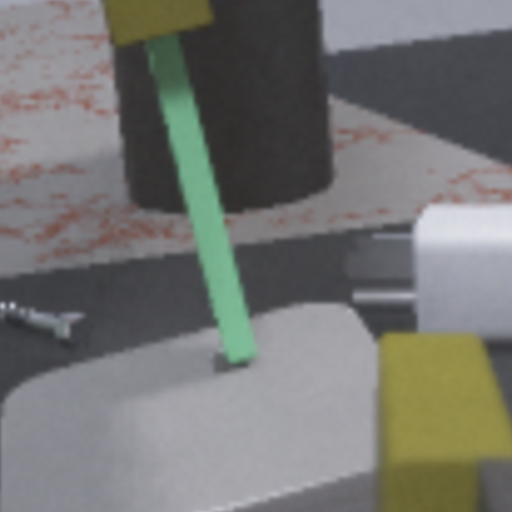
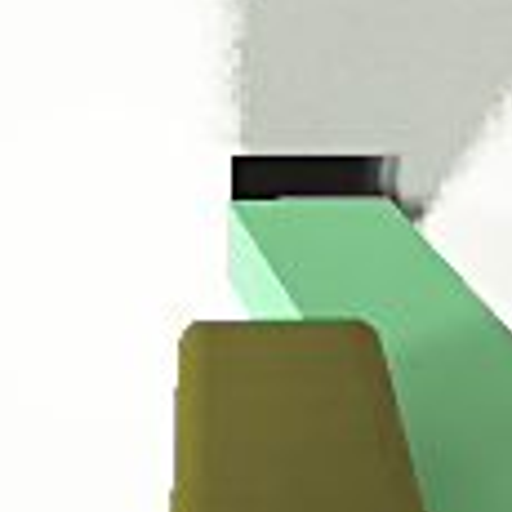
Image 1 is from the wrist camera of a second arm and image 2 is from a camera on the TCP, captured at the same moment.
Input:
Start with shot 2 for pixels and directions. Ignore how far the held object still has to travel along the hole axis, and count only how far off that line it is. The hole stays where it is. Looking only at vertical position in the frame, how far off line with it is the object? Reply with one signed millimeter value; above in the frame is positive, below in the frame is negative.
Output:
-2.4 mm
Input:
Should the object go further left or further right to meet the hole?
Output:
right
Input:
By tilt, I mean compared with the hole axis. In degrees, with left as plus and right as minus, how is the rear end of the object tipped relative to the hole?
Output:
-6°
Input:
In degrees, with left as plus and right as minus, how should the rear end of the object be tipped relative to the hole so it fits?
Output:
+6°
